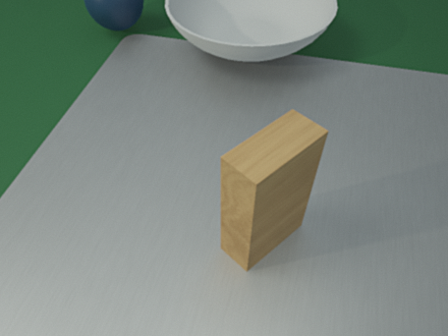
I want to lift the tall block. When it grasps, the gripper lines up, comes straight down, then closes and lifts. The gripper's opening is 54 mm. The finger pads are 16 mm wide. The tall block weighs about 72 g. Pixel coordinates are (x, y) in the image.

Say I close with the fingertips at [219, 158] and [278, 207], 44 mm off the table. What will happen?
A finger hits the tall block on the way in.
